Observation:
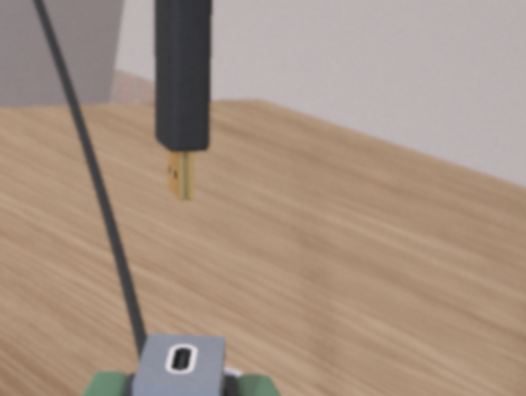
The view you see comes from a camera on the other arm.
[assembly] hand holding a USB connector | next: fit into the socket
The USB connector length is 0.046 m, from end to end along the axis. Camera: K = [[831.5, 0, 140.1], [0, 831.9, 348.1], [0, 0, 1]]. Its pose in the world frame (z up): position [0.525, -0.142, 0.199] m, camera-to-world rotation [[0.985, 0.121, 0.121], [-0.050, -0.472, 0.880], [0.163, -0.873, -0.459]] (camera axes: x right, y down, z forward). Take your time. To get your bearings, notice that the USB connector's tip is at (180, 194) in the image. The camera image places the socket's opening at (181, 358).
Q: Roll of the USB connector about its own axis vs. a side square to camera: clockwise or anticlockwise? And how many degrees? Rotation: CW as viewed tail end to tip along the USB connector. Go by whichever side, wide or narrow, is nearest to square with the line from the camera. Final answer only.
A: 13° anticlockwise
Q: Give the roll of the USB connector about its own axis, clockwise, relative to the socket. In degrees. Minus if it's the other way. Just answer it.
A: -19
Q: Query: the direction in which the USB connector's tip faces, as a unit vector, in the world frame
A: [0.17, -0.09, -0.98]
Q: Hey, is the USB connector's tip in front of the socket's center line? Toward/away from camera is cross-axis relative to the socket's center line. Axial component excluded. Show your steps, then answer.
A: Tip at (180, 194), socket at (181, 358)
Gap along the axis ≈ 24.3 mm
Pushed straight in, it lands at (180, 347)
Its miss has a component of 11.4 px away from the viewer
Scale that way ≈ 2.76 px/mm
Offset = 11.4 / 2.76 = 4.1 mm
=> no
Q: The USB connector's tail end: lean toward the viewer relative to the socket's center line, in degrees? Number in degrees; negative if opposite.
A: -1
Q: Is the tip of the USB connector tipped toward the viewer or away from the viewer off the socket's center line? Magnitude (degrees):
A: 1° toward
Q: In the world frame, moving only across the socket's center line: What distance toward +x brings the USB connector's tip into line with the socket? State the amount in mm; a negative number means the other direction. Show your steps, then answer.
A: Move to the right ≈ 0.2 mm, along [0.98, -0.09, 0.18]
Move away from the viewer ≈ -4.1 mm, along [0.10, 0.99, -0.04]
x: 0.2 × 0.98 + -4.1 × 0.1 = -0.2 mm
=> -0.2
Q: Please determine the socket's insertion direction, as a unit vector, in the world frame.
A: [0.18, -0.06, -0.98]
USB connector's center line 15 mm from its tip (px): (181, 86)
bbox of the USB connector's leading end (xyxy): [168, 188, 194, 201]
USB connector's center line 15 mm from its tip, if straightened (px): (181, 86)
